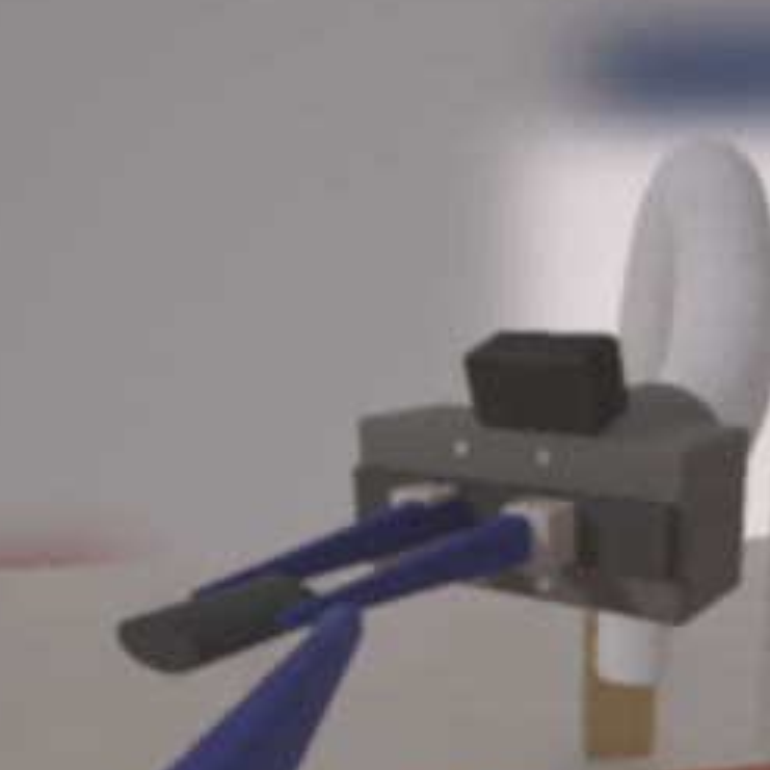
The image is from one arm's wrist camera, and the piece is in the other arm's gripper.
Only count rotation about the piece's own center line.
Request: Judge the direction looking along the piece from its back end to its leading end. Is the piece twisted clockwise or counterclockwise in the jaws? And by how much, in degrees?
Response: 1 degree clockwise

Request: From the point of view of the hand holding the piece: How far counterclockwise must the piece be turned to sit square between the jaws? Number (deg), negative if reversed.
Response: 1
